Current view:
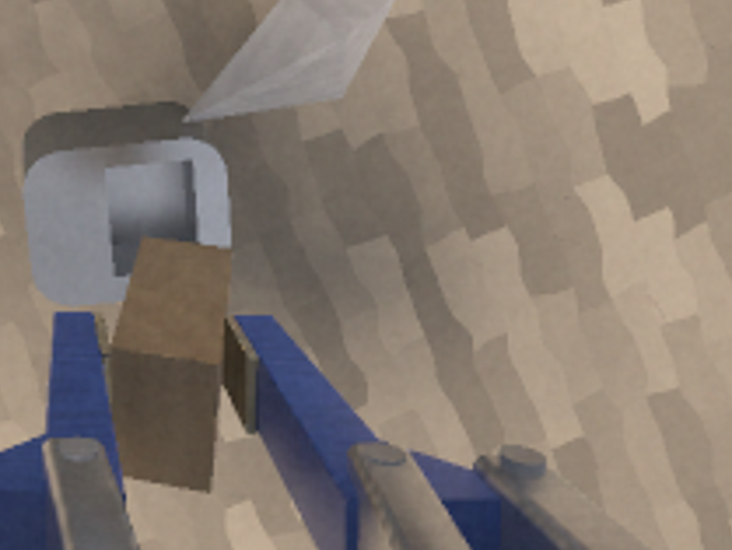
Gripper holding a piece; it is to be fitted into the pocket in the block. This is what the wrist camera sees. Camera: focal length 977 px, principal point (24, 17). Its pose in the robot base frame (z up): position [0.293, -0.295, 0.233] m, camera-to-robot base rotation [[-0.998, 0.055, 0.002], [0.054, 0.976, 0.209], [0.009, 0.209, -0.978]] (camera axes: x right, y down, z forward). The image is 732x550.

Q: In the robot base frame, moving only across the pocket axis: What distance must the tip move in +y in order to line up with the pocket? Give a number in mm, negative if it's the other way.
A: 4.4
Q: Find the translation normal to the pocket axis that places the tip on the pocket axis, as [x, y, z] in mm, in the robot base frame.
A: [-0.5, 4.4, 0.0]
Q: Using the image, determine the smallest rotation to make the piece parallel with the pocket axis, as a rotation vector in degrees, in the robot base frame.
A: [3, -15, 0]
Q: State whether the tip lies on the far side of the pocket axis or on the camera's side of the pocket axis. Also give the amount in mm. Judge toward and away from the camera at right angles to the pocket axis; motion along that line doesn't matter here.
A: 4.4 mm to the camera's side
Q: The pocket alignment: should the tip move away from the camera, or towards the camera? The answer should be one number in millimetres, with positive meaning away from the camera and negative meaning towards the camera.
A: 4.4
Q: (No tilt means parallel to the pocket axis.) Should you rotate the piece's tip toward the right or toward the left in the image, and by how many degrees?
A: Toward the left, 16°
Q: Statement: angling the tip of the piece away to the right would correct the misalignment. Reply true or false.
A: false
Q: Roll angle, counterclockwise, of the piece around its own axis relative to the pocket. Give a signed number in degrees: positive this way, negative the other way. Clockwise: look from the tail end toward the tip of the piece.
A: -7
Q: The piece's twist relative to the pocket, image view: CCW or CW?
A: CW
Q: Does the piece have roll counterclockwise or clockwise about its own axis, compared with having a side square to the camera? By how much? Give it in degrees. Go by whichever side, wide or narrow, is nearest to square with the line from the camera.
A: 6 deg counterclockwise
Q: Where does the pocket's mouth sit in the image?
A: (153, 218)
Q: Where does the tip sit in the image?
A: (184, 297)
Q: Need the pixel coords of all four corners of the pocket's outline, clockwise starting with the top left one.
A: (104, 168), (193, 159), (200, 268), (114, 276)
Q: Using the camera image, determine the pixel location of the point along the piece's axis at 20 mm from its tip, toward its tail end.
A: (171, 363)
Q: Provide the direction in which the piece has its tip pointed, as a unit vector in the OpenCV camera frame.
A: [0.25, -0.26, 0.93]
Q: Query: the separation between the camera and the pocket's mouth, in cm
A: 22.6 cm
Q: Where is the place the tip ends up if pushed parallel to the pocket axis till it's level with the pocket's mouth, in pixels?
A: (150, 200)
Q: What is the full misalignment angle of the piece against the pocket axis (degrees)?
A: 16
